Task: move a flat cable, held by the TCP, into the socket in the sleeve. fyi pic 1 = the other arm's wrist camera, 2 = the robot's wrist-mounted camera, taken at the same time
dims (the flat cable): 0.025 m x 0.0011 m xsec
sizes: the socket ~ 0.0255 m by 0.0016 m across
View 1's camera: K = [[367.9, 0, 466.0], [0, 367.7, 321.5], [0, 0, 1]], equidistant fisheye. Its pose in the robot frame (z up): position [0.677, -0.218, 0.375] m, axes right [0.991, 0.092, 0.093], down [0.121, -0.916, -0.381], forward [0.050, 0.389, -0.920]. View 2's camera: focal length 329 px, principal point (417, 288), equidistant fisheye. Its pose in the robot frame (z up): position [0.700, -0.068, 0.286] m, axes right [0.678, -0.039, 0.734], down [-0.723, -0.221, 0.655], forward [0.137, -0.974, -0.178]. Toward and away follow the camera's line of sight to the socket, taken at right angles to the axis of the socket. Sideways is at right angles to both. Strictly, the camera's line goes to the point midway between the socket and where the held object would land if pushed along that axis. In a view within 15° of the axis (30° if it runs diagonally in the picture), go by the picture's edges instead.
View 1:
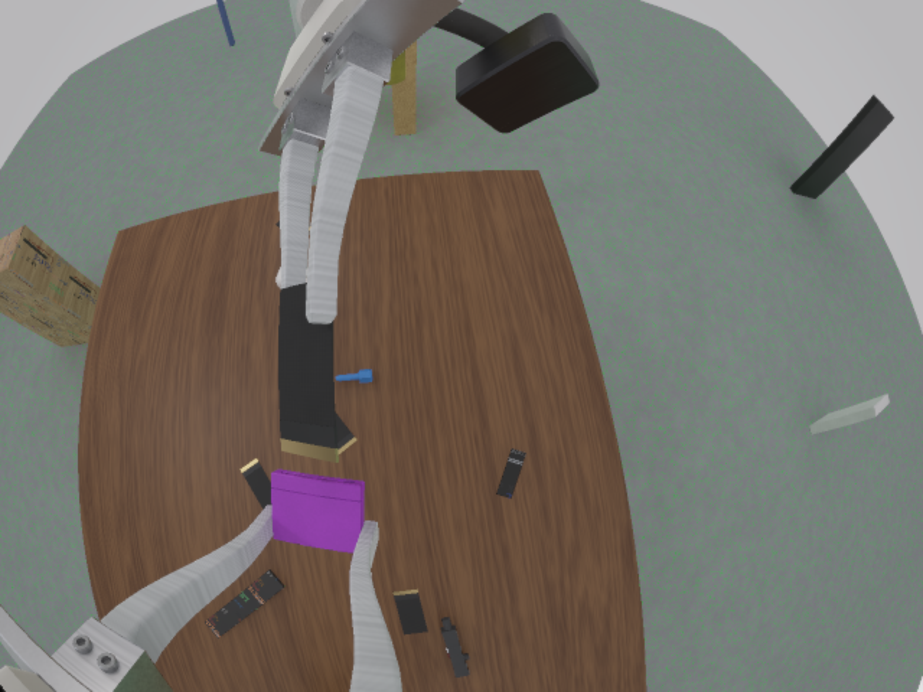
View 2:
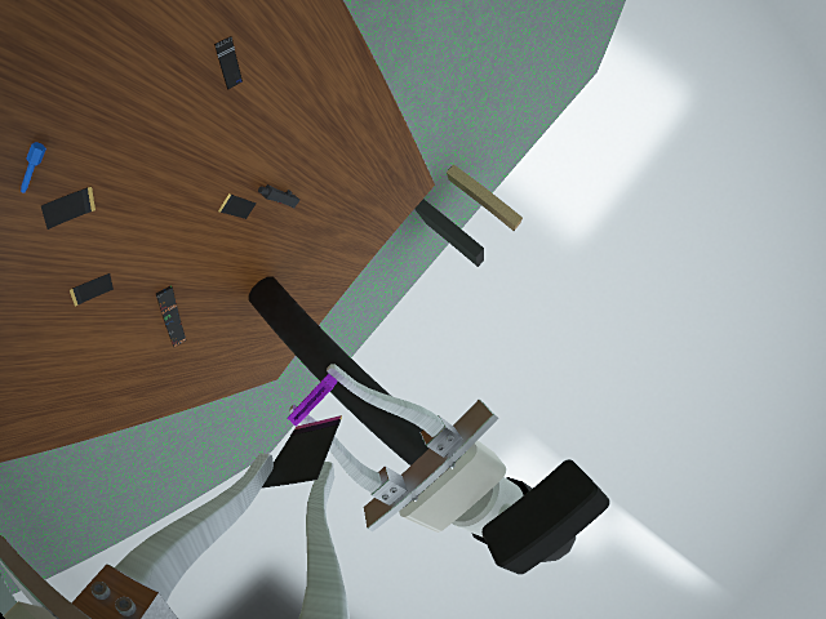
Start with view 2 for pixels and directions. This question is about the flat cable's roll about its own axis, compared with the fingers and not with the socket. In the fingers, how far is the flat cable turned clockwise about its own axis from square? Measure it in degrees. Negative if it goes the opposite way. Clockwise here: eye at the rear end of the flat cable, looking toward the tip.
-20
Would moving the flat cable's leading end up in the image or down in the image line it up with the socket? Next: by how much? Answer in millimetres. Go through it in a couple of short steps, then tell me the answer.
Tip at (318, 421), socket at (308, 404)
Gap along the axis ≈ 8.5 mm
Pushed straight in, it lands at (322, 416)
Its miss has a component of 11.3 px down in the image
Scale that way ≈ 1.83 px/mm
Offset = 11.3 / 1.83 = 6.2 mm
=> Up, 6.2 mm
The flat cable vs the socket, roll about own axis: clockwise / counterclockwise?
Clockwise
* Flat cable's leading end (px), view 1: (307, 456)
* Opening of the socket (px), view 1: (316, 477)
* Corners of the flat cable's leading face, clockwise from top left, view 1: (281, 450), (284, 450), (338, 462), (336, 462)
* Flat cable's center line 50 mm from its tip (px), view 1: (305, 288)
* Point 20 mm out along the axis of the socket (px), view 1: (318, 416)
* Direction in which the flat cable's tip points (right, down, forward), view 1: [0.04, 0.99, -0.13]
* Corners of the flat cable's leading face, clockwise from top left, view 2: (296, 426), (341, 415), (342, 417), (297, 428)
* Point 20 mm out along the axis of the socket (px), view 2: (297, 417)
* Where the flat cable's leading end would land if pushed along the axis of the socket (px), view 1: (307, 483)
